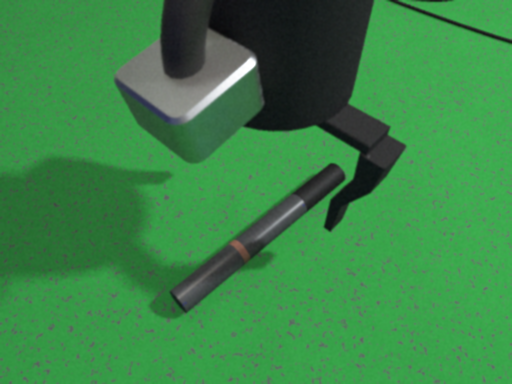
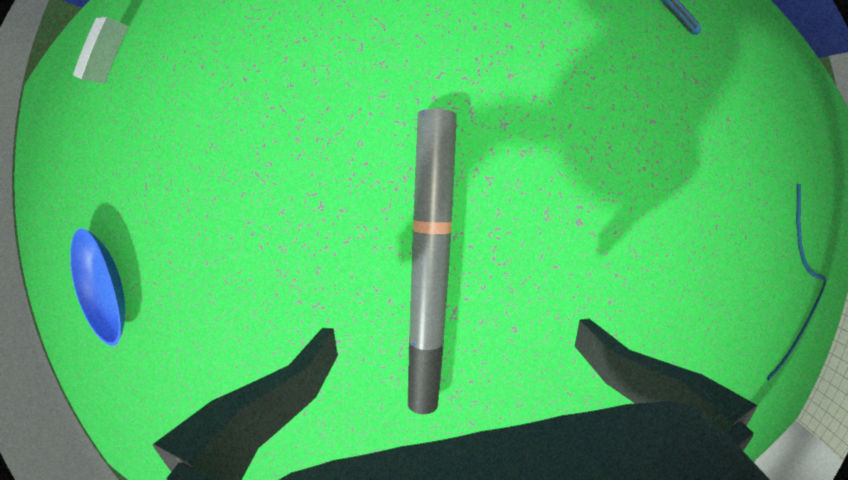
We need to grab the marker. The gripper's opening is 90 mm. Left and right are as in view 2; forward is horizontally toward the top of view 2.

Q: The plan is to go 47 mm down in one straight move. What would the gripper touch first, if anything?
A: The table
